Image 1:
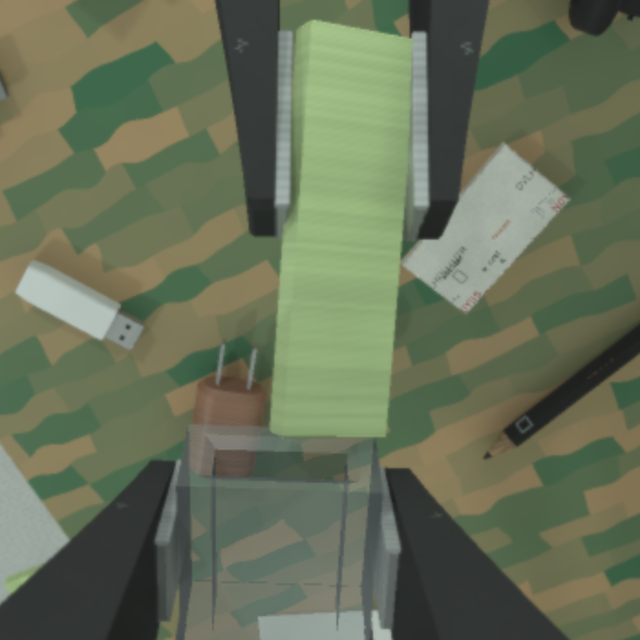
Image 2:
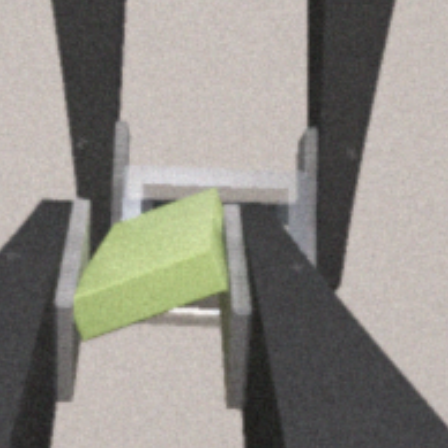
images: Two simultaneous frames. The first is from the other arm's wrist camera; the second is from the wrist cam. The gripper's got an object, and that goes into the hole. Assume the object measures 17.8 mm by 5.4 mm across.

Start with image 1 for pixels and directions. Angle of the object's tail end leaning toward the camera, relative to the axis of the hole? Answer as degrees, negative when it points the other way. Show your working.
If it were straight, the object would be seen about 60° from end-on
It's seen about 82° from end-on
Its tail end leans 82 - 60 = 22° away from the camera, so its tip points toward the camera
=> -22

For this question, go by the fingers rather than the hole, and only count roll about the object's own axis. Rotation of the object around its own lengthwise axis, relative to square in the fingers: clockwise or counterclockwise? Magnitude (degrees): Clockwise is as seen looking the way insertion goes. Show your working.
Across its tip, its midline runs from (275, 435) to (377, 435)
Square in the fingers, that would run from (271, 431) to (384, 439)
So it's rolled about 23° counterclockwise
=> counterclockwise, 23°

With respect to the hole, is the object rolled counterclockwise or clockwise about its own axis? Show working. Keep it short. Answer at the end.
Across its tip, its midline runs from (275, 435) to (377, 435)
Matched to the hole, that would run from (271, 431) to (383, 439)
So it's rolled about 22° counterclockwise
=> counterclockwise
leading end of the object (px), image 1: (327, 435)
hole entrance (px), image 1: (280, 456)
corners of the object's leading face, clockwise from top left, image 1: (269, 432), (369, 433), (385, 438), (282, 438)
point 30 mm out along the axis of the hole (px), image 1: (286, 279)
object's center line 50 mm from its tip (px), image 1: (352, 111)
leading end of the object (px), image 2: (170, 220)
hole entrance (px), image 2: (214, 221)
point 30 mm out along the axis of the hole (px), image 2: (222, 173)
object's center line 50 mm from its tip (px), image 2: (152, 276)
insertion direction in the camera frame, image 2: [0.03, 0.31, 0.95]
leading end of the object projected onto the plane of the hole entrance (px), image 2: (170, 225)
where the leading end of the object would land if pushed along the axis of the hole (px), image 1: (326, 455)
